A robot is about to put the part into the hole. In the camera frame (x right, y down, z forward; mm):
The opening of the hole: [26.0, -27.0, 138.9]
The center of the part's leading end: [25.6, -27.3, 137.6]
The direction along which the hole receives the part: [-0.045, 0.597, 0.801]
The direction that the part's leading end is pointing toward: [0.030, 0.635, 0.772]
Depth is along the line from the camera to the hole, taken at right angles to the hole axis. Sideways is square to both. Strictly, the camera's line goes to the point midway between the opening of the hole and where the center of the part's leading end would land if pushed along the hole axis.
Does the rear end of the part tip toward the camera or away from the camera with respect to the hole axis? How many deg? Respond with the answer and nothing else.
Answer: Away, 1 deg
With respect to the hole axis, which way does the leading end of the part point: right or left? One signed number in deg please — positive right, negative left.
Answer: 5
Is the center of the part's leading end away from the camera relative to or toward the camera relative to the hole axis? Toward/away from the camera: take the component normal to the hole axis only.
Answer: Toward
